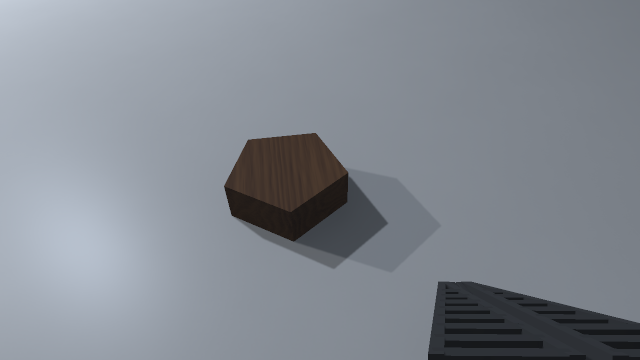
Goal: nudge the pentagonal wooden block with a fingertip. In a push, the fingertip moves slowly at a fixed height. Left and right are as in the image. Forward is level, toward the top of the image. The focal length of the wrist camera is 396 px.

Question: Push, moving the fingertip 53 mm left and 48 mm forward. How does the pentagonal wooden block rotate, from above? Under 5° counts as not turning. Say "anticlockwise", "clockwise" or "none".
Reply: clockwise

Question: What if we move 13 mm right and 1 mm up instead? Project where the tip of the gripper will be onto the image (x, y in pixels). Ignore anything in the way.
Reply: [495, 296]

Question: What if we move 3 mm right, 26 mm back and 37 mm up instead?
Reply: [537, 314]

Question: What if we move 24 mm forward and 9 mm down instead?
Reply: [433, 253]

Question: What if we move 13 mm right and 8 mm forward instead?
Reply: [488, 276]
